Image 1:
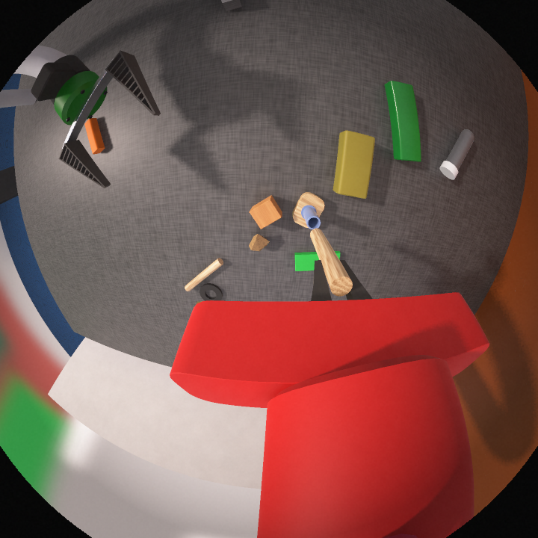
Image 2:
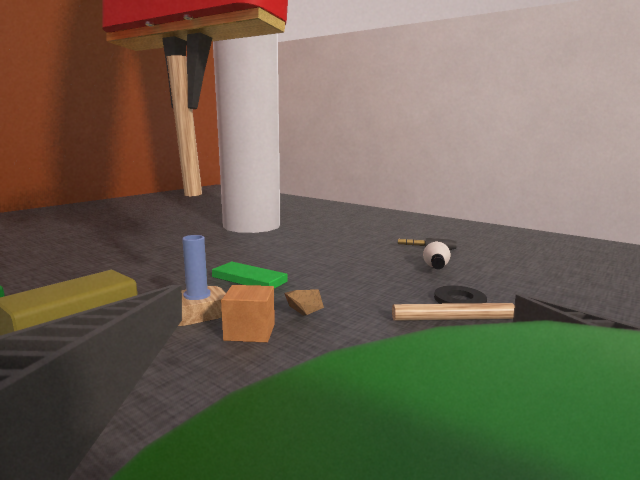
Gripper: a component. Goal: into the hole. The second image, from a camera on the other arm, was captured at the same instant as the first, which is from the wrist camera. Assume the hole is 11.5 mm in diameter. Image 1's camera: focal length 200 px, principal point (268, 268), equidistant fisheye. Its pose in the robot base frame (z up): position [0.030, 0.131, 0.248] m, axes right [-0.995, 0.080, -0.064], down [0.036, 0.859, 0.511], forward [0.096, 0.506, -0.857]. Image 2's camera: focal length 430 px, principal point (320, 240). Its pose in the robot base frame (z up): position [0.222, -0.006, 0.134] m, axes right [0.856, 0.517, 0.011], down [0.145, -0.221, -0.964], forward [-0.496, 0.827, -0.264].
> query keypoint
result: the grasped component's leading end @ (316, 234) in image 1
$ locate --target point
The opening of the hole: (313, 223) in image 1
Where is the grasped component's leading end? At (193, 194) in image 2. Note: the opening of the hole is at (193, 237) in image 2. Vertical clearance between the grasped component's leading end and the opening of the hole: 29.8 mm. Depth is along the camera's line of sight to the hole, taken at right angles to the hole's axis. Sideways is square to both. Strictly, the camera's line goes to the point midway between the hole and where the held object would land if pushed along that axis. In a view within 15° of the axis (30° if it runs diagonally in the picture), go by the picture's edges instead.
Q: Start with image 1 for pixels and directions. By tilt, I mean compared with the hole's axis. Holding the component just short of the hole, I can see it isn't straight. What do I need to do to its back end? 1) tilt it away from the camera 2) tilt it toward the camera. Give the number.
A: 1
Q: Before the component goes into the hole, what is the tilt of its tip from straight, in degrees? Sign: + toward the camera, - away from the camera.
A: -4°
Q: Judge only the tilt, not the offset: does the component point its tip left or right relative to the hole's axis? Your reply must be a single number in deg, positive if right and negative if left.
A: -2
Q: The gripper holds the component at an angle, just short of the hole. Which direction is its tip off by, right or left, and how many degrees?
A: Left, 2 degrees
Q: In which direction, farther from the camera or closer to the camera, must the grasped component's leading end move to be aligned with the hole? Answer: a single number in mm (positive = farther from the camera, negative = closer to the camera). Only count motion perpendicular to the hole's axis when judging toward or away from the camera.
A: -0.1
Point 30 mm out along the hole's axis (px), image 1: (318, 233)
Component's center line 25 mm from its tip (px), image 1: (321, 244)
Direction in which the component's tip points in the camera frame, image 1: [0.07, -0.45, 0.89]
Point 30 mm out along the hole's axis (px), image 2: (190, 193)
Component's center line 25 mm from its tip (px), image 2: (188, 156)
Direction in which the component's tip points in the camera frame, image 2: [0.03, 0.95, 0.32]
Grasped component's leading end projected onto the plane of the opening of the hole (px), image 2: (196, 237)
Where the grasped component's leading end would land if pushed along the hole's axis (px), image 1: (311, 223)
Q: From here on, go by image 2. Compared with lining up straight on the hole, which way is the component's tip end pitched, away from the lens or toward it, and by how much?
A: Away from the lens, 3°
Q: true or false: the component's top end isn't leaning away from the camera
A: true
